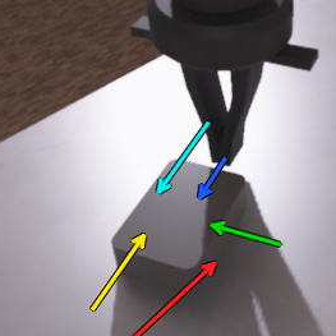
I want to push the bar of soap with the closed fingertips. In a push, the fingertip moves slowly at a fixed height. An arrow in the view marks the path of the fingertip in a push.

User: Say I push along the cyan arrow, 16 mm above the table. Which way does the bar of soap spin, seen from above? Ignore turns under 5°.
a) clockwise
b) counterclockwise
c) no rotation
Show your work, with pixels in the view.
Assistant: The push goes from (207, 123) to (159, 191).
In the view, it goes mostly down.
The center of mass is at (183, 223). Projected to the push's height, it's at (182, 217).
The push's line passes left of the center of mass.
Pushing down, left of the center of mass, turns it counterclockwise.
Answer: b
